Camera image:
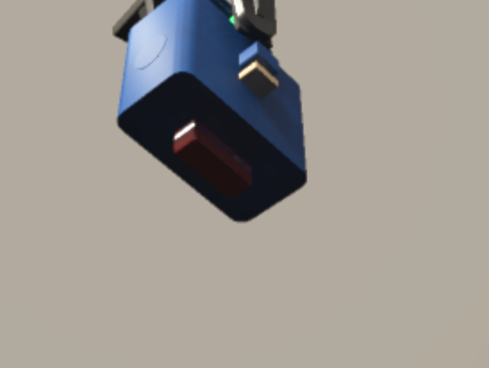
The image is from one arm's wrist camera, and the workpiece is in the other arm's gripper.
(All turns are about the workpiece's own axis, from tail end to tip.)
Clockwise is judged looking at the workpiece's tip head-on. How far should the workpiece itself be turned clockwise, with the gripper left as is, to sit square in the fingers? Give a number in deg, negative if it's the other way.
-8.7
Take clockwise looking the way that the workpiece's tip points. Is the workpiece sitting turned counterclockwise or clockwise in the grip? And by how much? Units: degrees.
Counterclockwise, 8.7 deg
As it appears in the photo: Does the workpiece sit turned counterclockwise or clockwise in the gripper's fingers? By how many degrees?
Clockwise, 8.7 deg
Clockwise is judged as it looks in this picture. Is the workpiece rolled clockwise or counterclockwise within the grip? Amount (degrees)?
Clockwise, 8.7 deg
